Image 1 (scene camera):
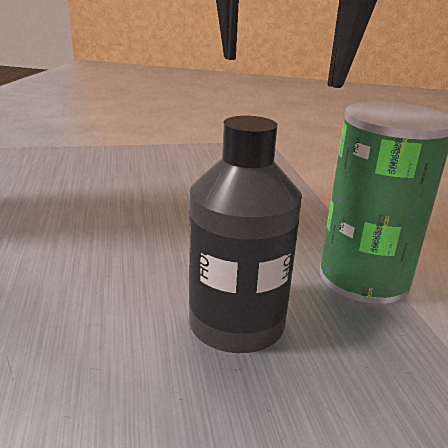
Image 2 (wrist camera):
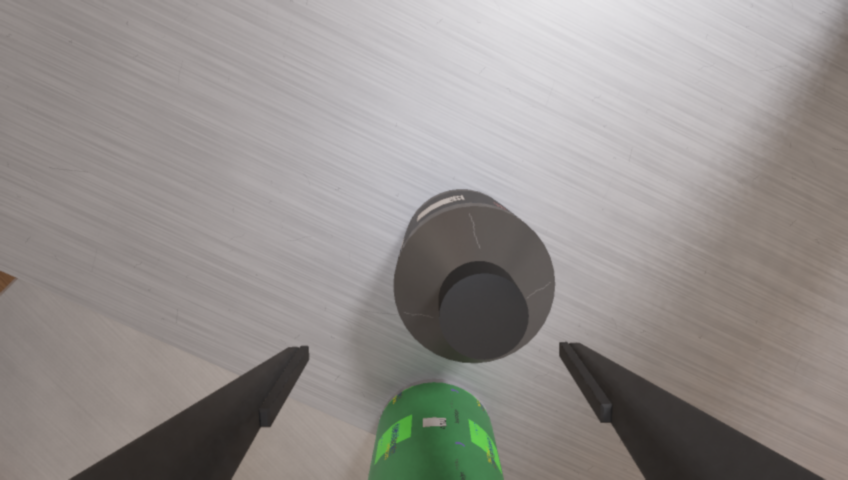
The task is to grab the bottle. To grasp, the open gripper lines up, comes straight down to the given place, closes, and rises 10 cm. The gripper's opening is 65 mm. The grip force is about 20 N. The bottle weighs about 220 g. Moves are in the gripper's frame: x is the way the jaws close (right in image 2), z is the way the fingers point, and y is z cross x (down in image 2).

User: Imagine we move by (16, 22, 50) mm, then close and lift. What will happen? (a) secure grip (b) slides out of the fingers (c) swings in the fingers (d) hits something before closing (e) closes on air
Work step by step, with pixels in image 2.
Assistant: Open fingertips: (387, 358) and (569, 356)
Their height above the table: 107 mm
Way in: clear.
Between the pads: nothing. They close 5 mm to the side of it.
Answer: e

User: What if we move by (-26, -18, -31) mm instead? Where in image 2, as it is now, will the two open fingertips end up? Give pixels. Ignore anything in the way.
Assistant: (143, 325) and (465, 320)

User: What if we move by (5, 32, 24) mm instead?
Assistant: (346, 420) and (553, 418)

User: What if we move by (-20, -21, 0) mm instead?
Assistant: (228, 275) and (482, 271)

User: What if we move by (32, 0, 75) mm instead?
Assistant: (431, 282) and (596, 279)

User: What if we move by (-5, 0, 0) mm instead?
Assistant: (291, 352) and (540, 348)
